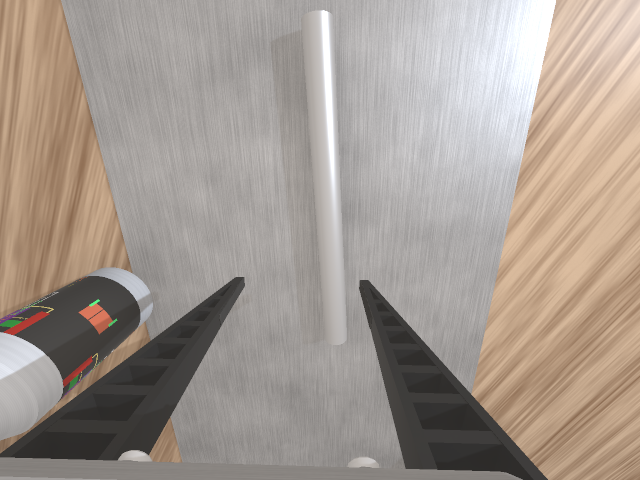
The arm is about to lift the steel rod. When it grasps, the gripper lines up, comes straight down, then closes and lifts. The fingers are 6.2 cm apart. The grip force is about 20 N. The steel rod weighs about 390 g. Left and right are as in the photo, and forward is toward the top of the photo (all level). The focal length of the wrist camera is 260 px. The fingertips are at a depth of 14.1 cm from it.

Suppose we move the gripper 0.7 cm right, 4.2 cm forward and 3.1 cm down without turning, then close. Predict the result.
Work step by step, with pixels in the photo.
Open fingertips: (265, 195) and (368, 197)
Their height above the table: 2.4 cm
Way in: clear.
Between the pads: nothing. They close 0.7 cm short of it.
Answer: The fingers miss it, and close on air.

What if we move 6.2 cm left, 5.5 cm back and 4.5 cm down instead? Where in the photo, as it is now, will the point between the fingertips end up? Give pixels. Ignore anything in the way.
(227, 319)

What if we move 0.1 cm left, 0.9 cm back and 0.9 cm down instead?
(301, 290)

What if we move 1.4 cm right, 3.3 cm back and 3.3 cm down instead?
(327, 303)

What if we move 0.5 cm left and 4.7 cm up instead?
(277, 343)
